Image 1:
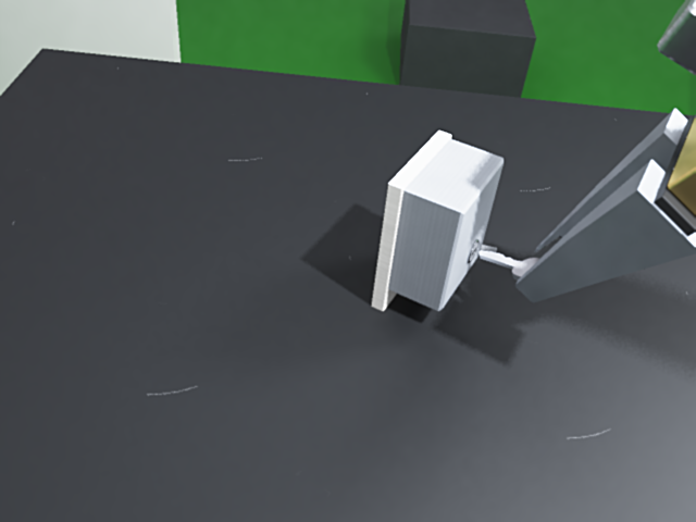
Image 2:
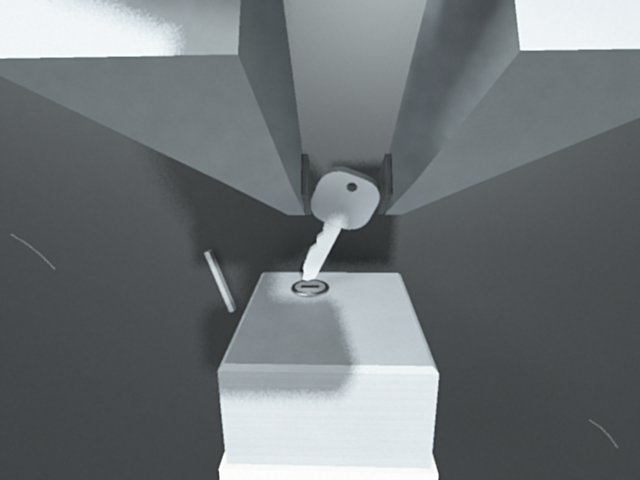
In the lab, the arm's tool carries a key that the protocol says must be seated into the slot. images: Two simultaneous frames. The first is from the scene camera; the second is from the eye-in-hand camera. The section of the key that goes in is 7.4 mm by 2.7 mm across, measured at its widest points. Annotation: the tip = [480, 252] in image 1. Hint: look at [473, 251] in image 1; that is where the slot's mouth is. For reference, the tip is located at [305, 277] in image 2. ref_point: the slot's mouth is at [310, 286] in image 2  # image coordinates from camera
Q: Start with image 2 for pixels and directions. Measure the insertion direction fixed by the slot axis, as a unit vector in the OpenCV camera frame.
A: [0.01, 0.95, 0.30]
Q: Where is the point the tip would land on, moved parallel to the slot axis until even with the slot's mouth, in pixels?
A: [305, 285]
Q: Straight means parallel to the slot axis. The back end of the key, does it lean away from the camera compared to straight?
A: No
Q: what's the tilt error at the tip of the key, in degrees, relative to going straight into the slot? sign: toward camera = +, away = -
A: -25°
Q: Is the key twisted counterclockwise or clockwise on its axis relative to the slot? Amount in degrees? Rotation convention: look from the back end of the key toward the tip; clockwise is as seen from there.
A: Can't tell exactly from this view: somewhere between 9° clockwise and 19° counterclockwise. I'd look again from closer, or from another side.
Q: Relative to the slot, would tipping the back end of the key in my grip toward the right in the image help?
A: No
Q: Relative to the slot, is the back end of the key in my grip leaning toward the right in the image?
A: Yes
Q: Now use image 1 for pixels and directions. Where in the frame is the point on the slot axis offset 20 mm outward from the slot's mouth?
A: [502, 263]
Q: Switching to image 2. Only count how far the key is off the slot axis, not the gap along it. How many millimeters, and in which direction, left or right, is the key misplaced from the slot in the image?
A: 2.1 mm, left
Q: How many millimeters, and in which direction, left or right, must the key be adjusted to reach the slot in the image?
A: 2.1 mm, right
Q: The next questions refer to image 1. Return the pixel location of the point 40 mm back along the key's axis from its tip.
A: [527, 268]
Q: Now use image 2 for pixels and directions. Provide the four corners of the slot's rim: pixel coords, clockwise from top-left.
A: [301, 284], [319, 285], [319, 288], [300, 287]
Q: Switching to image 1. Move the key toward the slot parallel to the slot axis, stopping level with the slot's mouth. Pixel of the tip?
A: [474, 250]
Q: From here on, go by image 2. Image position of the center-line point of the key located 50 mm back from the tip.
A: [349, 190]
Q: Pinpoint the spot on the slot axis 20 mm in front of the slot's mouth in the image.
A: [309, 243]
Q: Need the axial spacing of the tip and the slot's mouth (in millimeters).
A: 4.0 mm
